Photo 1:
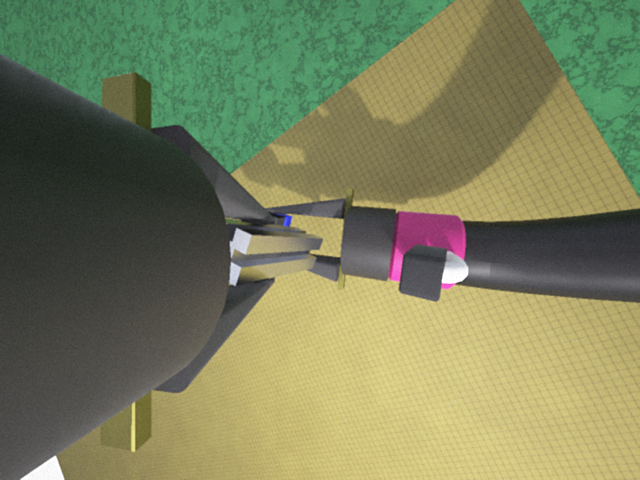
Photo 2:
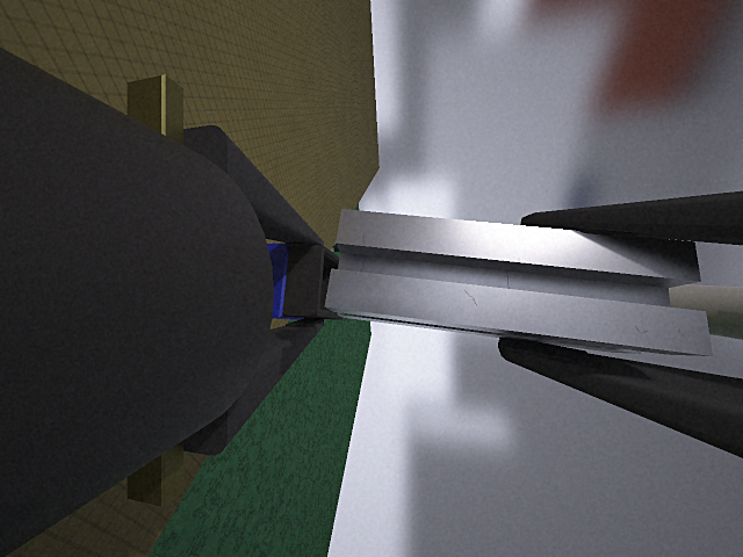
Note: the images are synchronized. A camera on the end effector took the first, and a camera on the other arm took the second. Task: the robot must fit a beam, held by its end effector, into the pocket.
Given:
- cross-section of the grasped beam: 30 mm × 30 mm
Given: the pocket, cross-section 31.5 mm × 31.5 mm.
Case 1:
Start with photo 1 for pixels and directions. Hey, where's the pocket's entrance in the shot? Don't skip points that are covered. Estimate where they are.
[258, 230]

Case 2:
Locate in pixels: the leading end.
[304, 247]

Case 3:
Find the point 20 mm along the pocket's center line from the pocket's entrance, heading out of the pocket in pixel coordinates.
[248, 231]

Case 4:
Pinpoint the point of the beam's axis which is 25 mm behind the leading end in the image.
[291, 248]

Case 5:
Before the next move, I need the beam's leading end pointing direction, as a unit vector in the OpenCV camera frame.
[0.41, 0.01, 0.91]

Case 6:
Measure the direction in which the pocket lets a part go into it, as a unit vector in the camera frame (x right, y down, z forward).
[0.27, -0.12, 0.95]

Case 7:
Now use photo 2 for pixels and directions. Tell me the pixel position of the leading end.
[342, 269]

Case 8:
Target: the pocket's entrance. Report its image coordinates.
[333, 285]

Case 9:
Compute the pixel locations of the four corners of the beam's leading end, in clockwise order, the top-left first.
[341, 208], [353, 244], [342, 317], [324, 306]

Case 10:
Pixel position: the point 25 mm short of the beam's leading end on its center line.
[415, 278]

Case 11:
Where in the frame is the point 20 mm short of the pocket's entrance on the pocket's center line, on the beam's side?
[365, 285]

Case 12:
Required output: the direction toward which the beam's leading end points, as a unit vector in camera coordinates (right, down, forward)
[-0.99, -0.11, 0.09]

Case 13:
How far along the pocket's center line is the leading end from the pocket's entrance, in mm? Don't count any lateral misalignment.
30.8 mm

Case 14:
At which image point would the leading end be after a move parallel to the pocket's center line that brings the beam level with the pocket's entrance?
[264, 270]

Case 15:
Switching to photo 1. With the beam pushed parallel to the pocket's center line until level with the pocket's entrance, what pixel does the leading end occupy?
[314, 243]

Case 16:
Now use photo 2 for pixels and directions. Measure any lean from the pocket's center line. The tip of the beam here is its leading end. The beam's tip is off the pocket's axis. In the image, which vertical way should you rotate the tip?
Down

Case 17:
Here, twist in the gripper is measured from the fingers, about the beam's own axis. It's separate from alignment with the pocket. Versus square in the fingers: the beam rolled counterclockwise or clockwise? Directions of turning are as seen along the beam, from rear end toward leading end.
Clockwise

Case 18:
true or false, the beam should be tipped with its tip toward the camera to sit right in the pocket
false

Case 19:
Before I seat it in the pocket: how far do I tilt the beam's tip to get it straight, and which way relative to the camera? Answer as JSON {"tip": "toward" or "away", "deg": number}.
{"tip": "away", "deg": 9.0}

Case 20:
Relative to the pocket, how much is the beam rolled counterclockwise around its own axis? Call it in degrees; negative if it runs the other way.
-3.2

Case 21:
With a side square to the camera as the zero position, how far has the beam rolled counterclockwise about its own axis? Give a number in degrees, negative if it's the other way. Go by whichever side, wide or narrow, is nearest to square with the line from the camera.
-14.5

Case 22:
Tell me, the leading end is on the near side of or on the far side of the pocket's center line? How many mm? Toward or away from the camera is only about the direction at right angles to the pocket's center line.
68.2 mm to the near side

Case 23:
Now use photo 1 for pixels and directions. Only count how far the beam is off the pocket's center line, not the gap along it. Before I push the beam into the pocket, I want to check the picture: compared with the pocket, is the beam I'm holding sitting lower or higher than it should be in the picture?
lower

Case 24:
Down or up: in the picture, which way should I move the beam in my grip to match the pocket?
up

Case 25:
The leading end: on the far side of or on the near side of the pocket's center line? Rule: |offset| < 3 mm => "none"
Near side

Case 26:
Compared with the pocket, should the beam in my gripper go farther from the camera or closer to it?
It should go farther from the camera.
